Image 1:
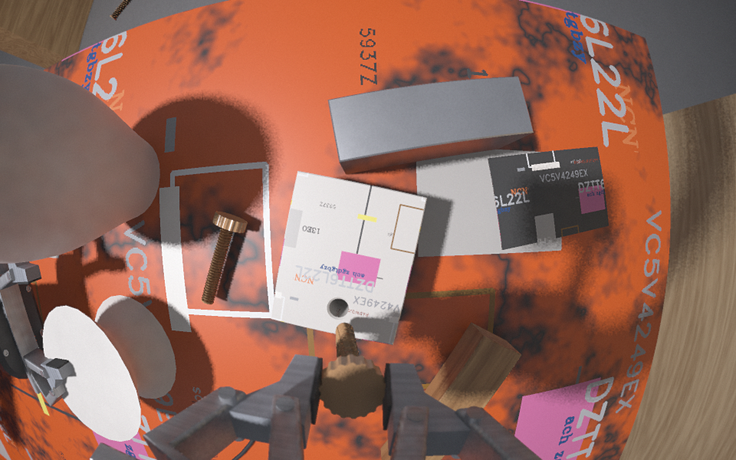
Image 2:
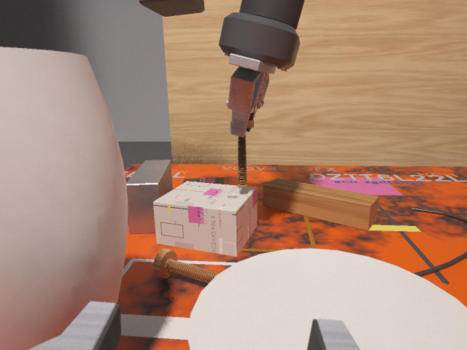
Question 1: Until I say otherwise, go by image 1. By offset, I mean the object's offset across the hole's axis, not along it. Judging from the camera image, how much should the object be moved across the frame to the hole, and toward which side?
5 mm toward the left

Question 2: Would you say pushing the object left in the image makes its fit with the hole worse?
No

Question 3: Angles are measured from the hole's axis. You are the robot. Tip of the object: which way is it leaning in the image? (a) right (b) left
b

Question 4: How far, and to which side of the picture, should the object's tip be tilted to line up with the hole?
6° to the right

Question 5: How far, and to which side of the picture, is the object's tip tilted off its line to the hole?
6° to the left

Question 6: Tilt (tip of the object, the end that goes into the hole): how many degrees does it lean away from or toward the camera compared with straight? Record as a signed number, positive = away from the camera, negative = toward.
2°

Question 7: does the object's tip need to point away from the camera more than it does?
no

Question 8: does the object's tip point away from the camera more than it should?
yes

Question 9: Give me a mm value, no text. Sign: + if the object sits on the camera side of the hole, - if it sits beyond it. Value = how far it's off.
-7

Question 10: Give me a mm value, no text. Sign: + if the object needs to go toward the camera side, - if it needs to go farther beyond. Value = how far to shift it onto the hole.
7

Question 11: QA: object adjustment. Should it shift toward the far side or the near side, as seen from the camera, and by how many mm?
Near side, 7 mm
